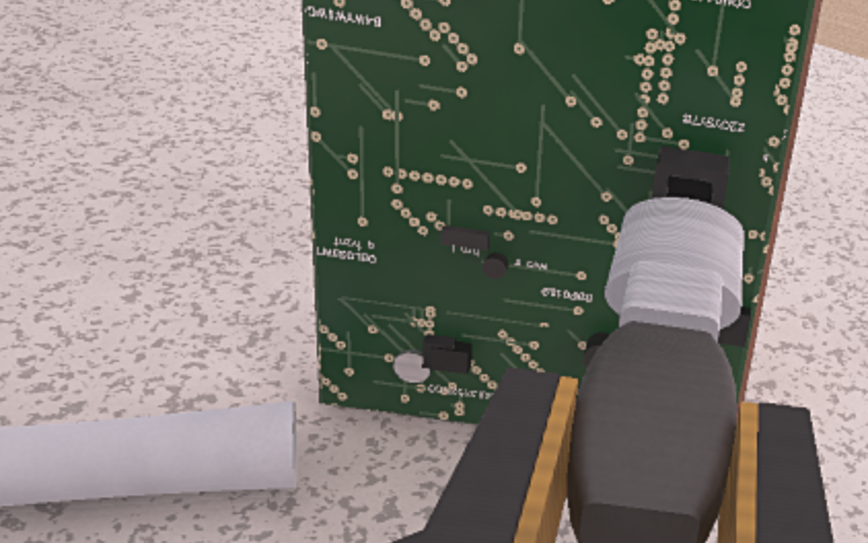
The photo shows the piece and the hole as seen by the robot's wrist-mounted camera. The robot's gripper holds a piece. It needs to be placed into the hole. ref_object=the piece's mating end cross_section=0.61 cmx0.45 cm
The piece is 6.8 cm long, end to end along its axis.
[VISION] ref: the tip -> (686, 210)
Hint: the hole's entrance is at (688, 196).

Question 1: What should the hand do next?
It's lined up and straight, so slide it straight in.
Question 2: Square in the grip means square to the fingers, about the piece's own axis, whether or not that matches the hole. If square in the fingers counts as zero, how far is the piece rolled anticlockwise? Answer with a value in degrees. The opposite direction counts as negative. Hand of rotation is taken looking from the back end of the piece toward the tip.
0
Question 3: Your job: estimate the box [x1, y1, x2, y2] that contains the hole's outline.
[663, 176, 713, 215]
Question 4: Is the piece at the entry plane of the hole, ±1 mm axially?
no
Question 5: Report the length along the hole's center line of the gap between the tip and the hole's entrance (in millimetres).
4.8
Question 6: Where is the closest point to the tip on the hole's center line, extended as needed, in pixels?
(686, 209)
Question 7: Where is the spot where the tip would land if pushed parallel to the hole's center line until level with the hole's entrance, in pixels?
(688, 197)
